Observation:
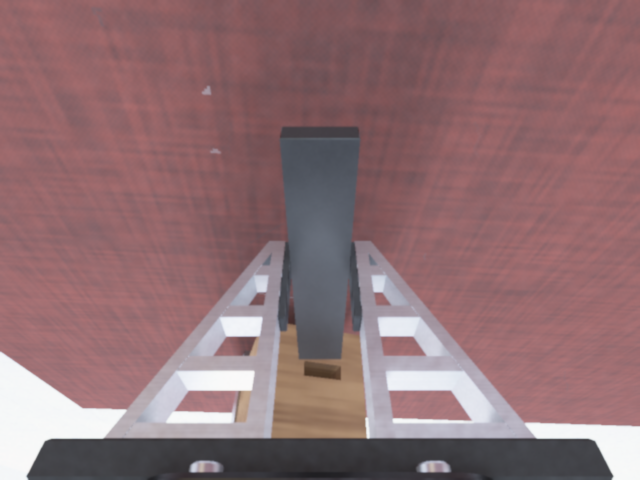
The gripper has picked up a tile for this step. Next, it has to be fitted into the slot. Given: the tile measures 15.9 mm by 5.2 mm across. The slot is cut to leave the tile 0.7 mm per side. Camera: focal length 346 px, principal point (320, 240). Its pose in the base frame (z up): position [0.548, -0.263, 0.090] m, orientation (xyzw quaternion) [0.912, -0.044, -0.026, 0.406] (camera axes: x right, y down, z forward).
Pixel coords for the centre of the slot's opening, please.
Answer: (322, 370)
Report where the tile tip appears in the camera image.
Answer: (320, 353)
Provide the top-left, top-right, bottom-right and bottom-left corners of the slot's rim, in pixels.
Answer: (304, 360), (340, 365), (341, 380), (303, 375)
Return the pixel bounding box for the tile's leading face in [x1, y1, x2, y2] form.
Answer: [298, 347, 341, 359]
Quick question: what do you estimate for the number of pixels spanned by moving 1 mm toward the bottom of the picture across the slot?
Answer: 2.2
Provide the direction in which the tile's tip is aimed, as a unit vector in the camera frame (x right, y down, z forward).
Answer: [0.00, 0.72, 0.69]
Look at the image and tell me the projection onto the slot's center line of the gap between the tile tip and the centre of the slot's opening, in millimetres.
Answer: 24.6 mm
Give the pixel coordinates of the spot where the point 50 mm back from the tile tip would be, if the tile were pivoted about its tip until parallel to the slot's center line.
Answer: (373, 281)
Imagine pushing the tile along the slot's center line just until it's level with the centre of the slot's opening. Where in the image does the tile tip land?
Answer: (302, 376)
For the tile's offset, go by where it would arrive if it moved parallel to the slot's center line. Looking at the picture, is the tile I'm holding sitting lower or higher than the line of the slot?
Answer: lower
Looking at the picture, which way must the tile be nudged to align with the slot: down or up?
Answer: Up
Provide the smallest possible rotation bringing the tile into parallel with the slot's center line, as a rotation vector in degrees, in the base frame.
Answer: [4, -2, -17]
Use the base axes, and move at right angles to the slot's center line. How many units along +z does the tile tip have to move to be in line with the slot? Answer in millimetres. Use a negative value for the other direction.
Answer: -3.6
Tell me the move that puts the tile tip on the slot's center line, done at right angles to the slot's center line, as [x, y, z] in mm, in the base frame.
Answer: [8.2, -3.5, -3.6]
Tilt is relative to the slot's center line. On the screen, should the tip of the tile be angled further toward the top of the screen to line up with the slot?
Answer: Yes
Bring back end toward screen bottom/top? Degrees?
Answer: Toward screen bottom, 5°
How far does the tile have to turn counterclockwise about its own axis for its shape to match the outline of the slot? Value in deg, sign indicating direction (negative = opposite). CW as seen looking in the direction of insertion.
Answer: 0
